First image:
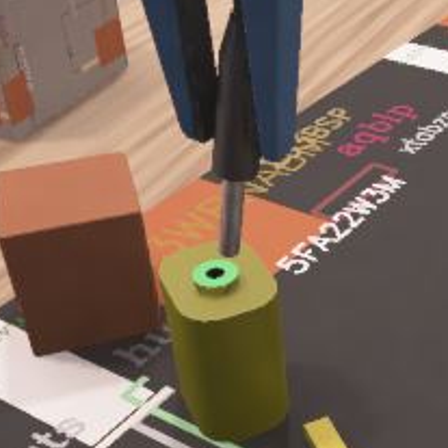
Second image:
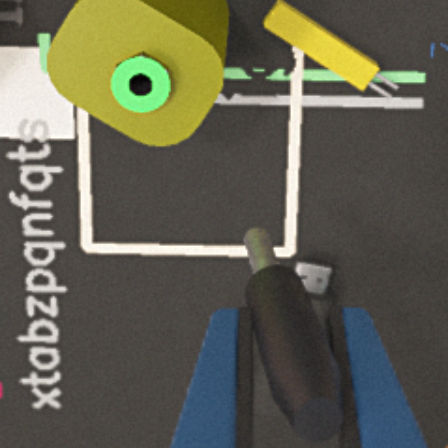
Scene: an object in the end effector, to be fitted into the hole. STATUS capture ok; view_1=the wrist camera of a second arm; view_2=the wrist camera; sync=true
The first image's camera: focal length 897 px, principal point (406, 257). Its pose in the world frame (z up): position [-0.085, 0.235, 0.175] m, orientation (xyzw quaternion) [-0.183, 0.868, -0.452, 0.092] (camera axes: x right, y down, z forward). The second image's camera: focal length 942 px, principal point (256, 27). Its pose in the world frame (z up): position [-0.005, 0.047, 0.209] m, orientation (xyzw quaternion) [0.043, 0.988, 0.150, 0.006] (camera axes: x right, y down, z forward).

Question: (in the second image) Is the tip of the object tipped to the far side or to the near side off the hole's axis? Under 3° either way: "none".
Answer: Far side
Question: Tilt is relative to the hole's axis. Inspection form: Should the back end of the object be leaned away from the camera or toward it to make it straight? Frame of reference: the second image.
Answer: The back end should be leaned 6.8° away from the camera.
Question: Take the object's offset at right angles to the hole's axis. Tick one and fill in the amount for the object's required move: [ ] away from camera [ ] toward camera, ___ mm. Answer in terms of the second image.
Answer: Toward camera, 13.8 mm
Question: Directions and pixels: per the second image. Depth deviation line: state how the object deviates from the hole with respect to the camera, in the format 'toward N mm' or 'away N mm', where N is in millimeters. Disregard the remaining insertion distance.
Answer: away 13.8 mm
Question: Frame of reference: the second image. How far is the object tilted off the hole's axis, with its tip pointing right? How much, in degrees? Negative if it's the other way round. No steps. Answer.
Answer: -7.2
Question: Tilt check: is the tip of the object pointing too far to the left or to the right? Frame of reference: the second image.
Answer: left
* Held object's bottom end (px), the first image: (228, 253)
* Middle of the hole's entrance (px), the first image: (215, 273)
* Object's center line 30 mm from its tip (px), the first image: (240, 108)
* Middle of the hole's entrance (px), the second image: (140, 84)
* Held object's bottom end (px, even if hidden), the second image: (256, 238)
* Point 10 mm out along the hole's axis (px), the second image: (133, 106)
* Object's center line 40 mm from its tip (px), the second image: (305, 383)
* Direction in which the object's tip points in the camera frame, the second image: [-0.14, -0.20, 0.97]
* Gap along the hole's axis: 22.5 mm
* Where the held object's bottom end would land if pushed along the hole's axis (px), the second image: (255, 173)
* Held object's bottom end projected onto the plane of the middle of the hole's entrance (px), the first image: (240, 344)
